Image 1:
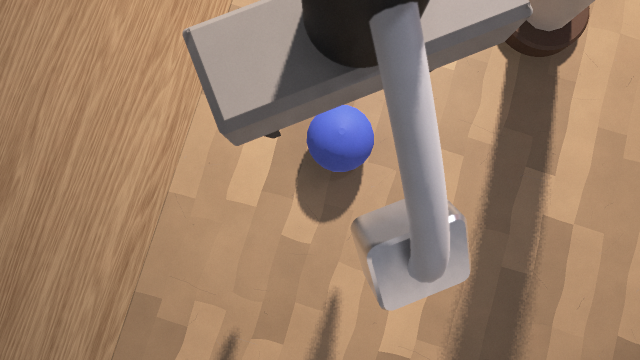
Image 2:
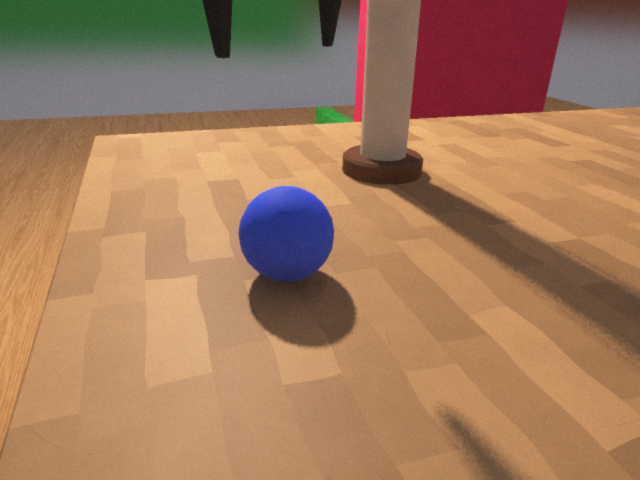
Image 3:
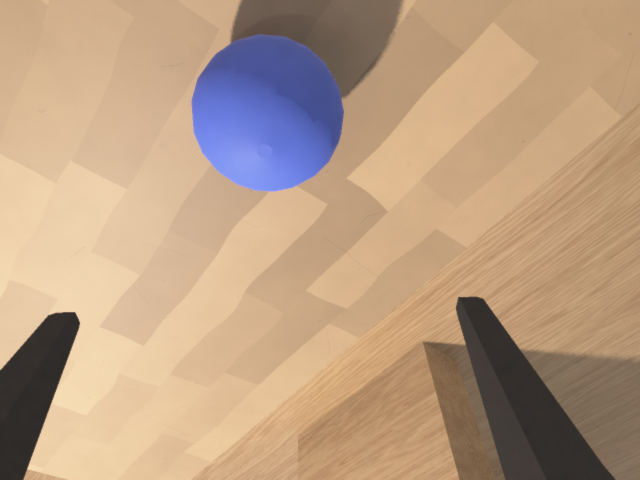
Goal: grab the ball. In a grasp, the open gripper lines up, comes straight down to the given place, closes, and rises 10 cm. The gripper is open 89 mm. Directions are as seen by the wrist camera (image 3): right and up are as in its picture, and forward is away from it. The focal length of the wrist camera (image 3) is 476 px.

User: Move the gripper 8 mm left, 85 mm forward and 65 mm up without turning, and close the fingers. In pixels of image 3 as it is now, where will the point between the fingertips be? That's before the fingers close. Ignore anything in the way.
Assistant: [270, 122]

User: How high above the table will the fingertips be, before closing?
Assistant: 40 mm

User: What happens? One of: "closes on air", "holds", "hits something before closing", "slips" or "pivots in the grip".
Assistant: holds

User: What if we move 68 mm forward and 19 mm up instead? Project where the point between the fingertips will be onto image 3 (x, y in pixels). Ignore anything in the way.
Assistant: [288, 234]

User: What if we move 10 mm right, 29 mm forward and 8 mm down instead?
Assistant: [312, 321]

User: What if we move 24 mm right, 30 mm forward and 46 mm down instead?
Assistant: [359, 448]

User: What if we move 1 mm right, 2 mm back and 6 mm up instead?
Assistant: [271, 286]

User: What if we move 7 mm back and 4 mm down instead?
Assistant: [265, 333]

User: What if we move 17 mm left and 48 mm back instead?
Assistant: [107, 362]

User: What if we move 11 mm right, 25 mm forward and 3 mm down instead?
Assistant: [317, 307]

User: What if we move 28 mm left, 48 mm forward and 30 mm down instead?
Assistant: [201, 377]
